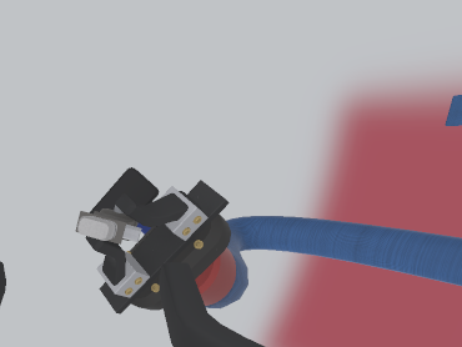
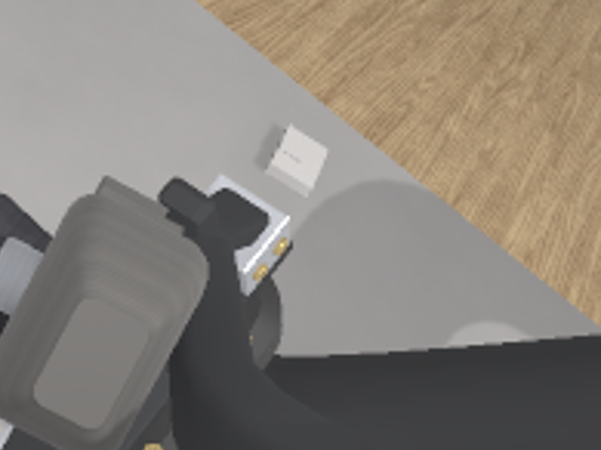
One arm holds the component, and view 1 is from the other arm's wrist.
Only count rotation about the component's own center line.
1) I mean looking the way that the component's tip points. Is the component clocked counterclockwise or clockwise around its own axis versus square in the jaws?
Clockwise
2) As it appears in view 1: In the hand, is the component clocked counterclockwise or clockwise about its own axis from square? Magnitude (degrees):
Counterclockwise, 27°
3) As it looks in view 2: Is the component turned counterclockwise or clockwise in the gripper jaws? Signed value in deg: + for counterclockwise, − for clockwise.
-27
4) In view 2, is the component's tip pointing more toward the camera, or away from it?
Away
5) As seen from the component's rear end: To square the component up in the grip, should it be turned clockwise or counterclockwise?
Counterclockwise
